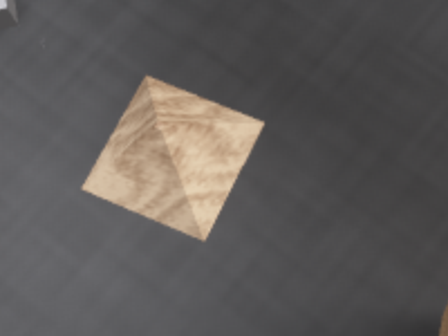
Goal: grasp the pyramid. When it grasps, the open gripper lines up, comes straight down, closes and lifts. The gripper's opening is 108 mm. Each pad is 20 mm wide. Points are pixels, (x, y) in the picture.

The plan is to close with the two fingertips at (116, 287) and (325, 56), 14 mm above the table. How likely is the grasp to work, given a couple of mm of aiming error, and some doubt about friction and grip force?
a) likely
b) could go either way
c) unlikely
c
